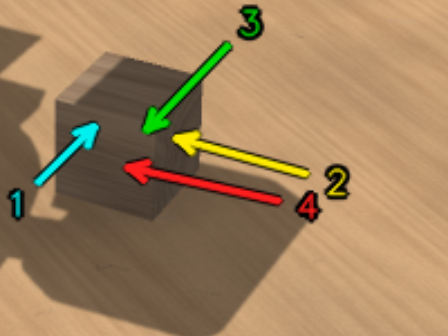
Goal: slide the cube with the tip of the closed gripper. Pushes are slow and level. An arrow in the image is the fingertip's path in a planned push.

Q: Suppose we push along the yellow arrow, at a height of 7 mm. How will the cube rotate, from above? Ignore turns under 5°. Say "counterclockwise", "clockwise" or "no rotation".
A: counterclockwise
